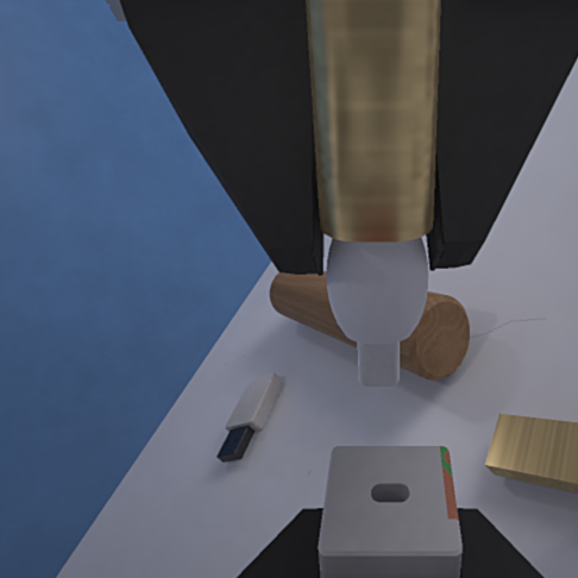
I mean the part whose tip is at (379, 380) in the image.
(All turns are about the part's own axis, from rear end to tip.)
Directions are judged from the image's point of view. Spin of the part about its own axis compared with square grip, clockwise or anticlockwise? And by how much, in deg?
4 deg clockwise
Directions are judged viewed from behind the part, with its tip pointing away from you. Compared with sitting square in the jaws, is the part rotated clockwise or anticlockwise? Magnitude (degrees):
4 deg clockwise
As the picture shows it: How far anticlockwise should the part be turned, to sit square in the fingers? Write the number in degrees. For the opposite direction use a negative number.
4
